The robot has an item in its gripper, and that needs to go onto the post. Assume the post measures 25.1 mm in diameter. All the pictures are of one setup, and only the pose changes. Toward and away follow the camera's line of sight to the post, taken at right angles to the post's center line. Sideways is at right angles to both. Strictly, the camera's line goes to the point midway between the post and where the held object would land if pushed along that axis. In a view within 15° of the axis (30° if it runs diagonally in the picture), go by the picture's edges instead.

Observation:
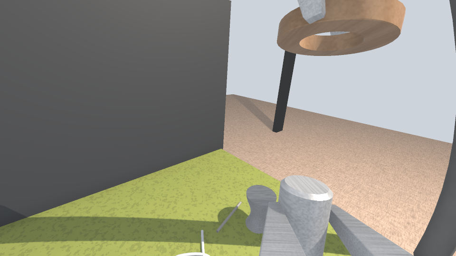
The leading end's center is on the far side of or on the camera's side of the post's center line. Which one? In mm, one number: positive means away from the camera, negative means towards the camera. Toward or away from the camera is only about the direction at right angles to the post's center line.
3
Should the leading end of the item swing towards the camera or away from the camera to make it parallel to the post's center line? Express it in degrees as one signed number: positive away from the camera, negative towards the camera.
1
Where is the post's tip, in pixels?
[305, 183]

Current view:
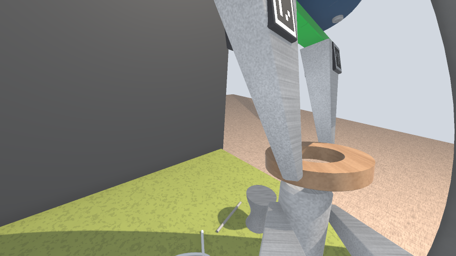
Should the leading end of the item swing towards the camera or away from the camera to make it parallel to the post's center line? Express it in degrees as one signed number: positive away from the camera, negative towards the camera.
-4
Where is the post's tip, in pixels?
[305, 183]
